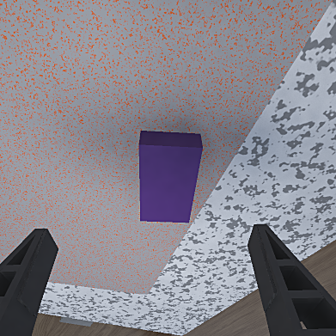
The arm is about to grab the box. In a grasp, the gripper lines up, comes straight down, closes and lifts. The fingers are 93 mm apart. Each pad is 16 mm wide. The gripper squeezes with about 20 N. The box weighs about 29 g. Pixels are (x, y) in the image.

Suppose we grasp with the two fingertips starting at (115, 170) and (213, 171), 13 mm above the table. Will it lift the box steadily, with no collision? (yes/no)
yes
